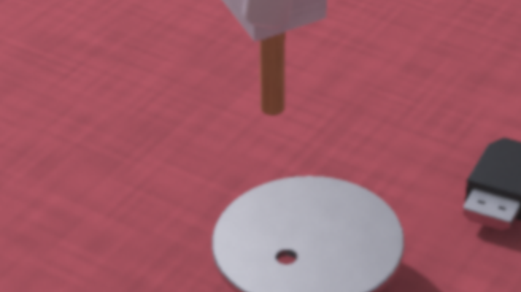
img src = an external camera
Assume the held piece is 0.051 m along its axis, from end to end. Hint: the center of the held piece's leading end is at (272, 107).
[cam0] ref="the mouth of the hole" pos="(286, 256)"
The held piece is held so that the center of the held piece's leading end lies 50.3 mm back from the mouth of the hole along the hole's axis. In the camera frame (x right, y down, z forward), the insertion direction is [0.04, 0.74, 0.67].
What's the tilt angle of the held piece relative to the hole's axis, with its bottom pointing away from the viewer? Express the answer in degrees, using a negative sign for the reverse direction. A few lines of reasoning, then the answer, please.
Bottom at (272, 107)
20 mm back along its center line: (272, 42)
If it were straight, that would be at (269, 37)
The difference has a component of 4.5 px toward the viewer
At about 2.52 px/mm, that's 4.5 / 2.52 = 1.8 mm
Its back end leans asin(1.8 / 20) = 5° that way, so its bottom points away from the viewer
Answer: 5
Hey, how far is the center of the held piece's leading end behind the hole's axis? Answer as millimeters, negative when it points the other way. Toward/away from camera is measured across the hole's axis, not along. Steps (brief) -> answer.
Bottom at (272, 107), hole at (286, 256)
Gap along the axis ≈ 50.3 mm
Pushed straight in, it lands at (279, 259)
Its miss has a component of 2.6 px toward the viewer
Scale that way ≈ 2.63 px/mm
Offset = 2.6 / 2.63 = 1.0 mm
Answer: -1.0
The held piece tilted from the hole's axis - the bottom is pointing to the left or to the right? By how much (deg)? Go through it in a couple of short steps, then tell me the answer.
Bottom at (272, 107)
20 mm back along its center line: (272, 42)
If it were straight, that would be at (269, 37)
The difference has a component of 2.5 px to the right
At about 4.39 px/mm, that's 2.5 / 4.39 = 0.6 mm
Its back end leans asin(0.6 / 20) = 2° that way, so its bottom points to the left
Answer: 2° left
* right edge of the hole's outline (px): (298, 256)
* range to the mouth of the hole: 36.1 cm
